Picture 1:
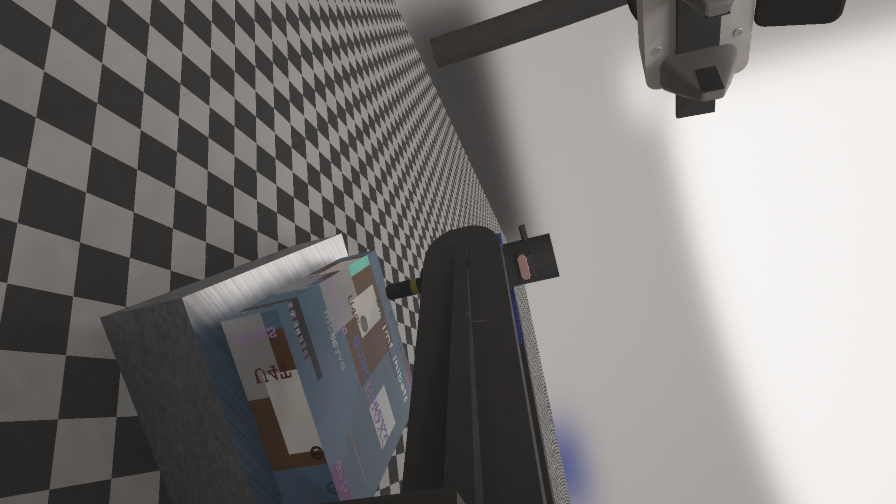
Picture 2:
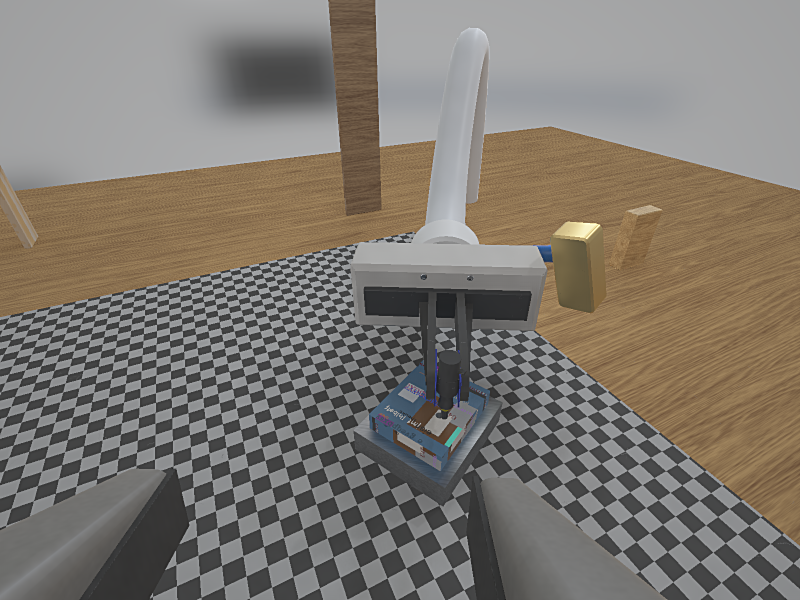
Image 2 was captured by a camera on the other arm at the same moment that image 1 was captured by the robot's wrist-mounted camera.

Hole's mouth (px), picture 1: (364, 323)
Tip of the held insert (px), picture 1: (388, 292)
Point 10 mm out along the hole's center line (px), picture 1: (396, 317)
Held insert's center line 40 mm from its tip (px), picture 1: (521, 262)
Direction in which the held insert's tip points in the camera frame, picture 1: [-0.95, 0.23, 0.21]
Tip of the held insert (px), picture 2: (444, 417)
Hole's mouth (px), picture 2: (439, 415)
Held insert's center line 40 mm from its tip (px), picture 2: (449, 369)
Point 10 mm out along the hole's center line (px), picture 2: (440, 404)
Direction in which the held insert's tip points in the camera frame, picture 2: [-0.01, 0.83, 0.55]
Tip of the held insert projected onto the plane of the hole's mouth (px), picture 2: (443, 425)
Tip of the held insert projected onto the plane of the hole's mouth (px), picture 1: (364, 298)
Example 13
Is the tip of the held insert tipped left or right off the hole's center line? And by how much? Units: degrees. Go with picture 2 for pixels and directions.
Left, 1°
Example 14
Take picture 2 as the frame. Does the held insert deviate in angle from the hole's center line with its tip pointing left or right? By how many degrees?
Left, 1°
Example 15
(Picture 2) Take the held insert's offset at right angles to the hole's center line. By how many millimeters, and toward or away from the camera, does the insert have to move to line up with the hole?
7.7 mm away from the camera.
